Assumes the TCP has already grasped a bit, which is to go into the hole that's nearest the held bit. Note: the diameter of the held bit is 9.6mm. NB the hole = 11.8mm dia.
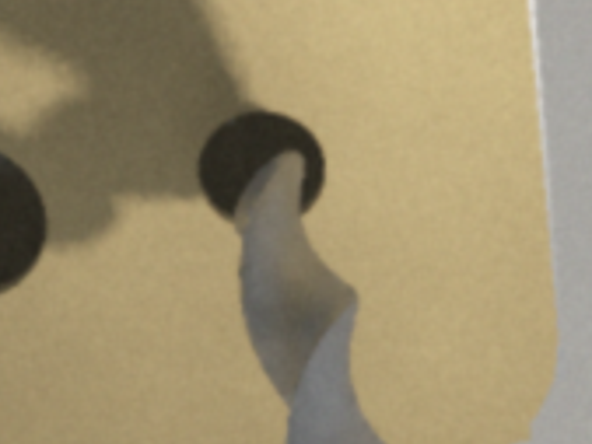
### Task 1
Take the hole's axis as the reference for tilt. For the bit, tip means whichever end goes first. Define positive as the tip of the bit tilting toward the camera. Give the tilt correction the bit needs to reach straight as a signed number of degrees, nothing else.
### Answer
-6
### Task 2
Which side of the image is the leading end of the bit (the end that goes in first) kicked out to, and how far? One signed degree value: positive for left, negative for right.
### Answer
6°
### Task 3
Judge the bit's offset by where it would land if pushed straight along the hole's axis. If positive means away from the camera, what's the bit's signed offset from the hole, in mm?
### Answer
-1.1 mm
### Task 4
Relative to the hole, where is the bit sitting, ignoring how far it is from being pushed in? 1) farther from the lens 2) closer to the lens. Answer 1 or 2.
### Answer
2
